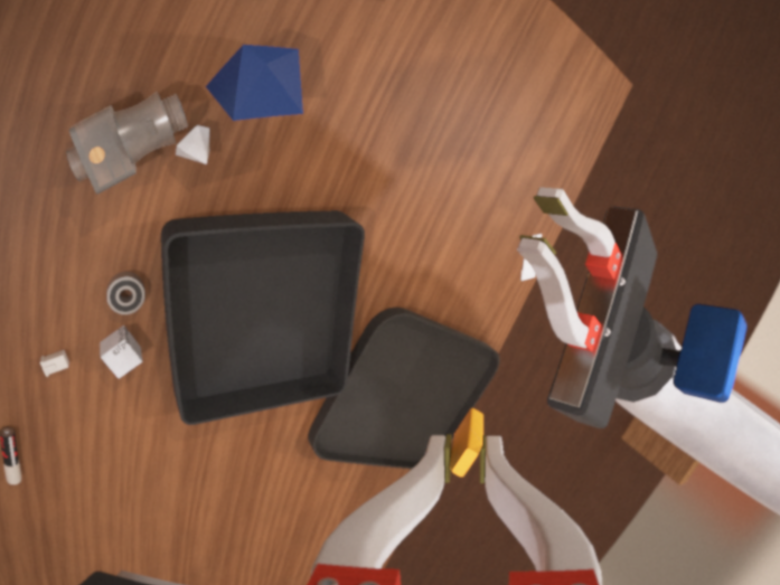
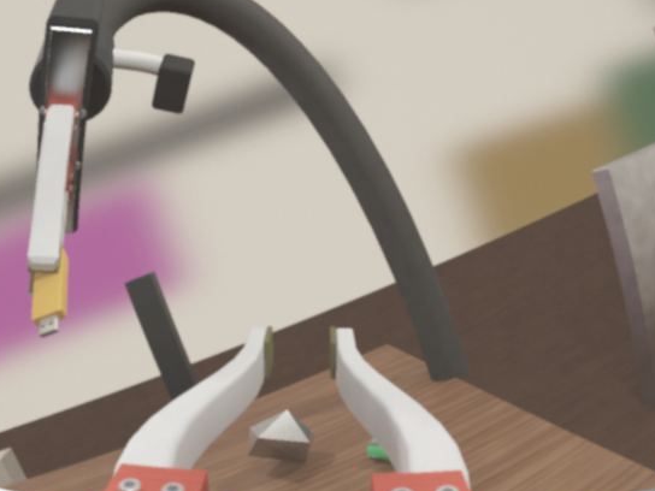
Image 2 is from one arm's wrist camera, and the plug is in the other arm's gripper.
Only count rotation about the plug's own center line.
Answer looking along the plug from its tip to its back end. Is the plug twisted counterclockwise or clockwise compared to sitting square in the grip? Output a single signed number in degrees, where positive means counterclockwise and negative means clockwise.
31
